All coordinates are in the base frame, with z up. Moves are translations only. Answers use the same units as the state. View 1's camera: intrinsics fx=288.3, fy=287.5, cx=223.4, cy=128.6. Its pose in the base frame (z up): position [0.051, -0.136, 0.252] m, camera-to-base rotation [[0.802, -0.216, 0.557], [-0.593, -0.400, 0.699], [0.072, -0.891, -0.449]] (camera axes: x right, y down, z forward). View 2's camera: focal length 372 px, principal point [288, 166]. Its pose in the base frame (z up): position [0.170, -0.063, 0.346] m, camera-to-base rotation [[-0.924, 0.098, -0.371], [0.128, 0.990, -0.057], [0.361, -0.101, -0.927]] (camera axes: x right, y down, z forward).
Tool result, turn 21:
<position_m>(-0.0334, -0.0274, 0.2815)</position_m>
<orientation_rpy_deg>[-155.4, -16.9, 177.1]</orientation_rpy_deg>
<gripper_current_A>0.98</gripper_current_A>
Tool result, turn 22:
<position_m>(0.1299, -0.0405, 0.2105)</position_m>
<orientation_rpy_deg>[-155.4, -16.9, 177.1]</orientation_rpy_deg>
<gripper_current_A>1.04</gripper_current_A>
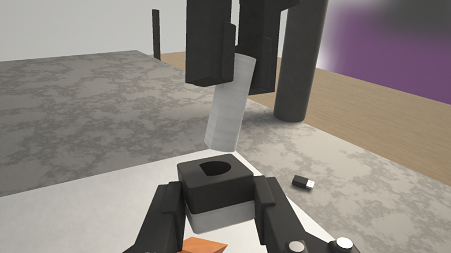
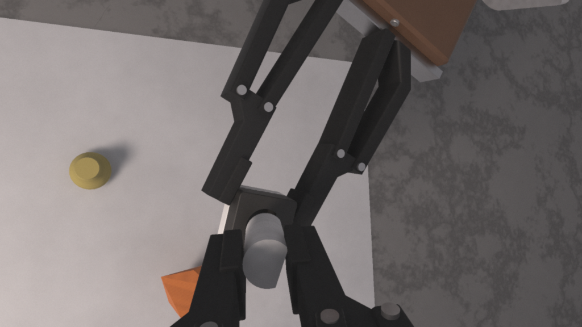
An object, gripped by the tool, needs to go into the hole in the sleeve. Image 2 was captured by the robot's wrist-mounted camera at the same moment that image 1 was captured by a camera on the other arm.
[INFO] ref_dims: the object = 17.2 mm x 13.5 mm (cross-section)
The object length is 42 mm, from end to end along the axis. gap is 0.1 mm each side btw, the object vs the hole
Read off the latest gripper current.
1.04 A
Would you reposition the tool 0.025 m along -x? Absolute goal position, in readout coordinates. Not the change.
(0.1049, -0.0405, 0.2105)
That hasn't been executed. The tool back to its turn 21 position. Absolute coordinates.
(-0.0334, -0.0274, 0.2815)
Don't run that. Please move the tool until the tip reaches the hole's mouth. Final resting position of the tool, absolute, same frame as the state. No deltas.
(0.1272, -0.0419, 0.2003)
